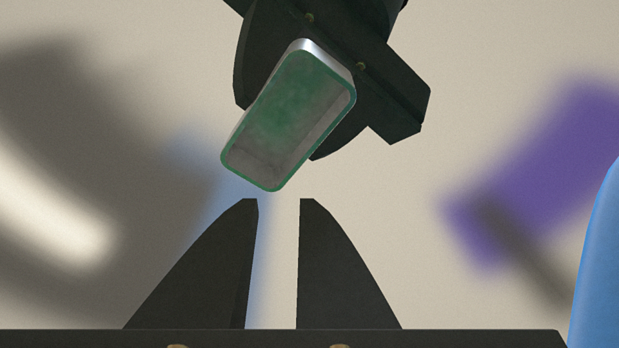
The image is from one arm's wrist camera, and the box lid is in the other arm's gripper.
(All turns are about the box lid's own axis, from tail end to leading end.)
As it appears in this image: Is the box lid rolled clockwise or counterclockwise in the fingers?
counterclockwise

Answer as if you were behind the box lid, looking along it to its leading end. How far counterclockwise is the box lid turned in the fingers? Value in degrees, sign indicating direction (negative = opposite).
-4
